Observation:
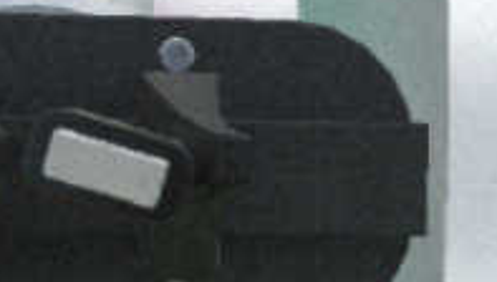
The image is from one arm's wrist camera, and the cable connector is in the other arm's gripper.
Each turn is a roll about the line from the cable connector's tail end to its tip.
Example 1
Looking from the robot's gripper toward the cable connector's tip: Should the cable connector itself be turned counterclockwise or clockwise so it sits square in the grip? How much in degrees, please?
16 degrees clockwise
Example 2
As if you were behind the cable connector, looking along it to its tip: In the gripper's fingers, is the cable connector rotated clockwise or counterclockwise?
counterclockwise
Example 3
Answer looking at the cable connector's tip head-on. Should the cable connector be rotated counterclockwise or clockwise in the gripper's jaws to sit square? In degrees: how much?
16 degrees counterclockwise
